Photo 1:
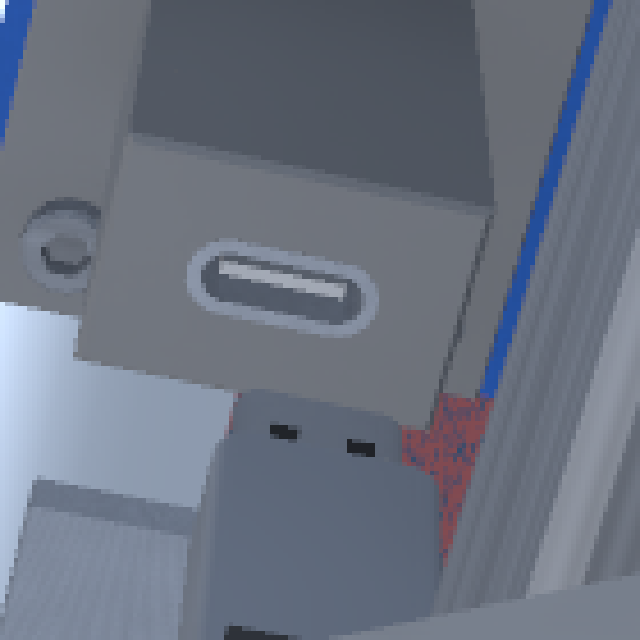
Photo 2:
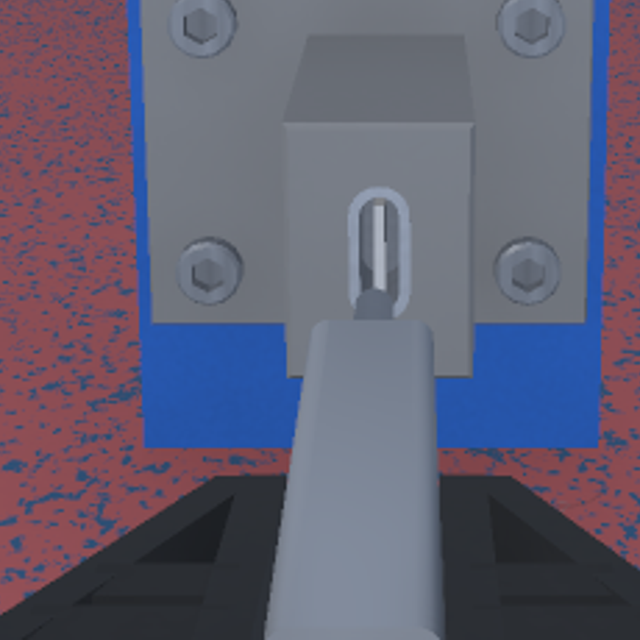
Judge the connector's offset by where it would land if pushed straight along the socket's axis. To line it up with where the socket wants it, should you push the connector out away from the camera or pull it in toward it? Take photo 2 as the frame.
Pull in
